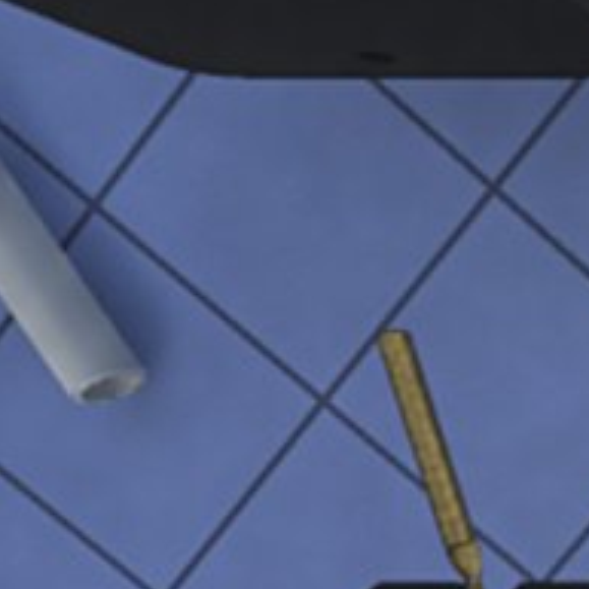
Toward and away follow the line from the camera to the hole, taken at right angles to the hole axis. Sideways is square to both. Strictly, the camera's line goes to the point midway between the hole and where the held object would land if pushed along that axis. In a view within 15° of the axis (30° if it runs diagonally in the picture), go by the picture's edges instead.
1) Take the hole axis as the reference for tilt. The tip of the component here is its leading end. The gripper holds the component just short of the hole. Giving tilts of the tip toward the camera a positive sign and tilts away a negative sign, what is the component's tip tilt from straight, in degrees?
-8°
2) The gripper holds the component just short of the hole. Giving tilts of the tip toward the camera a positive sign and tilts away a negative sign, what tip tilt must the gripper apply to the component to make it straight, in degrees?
+8°
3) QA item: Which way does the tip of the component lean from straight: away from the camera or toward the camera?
The tip leans 8° away from the camera.
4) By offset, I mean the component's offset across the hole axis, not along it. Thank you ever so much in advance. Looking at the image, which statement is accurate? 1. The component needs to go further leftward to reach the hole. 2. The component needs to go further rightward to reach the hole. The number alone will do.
2
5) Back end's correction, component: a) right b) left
b
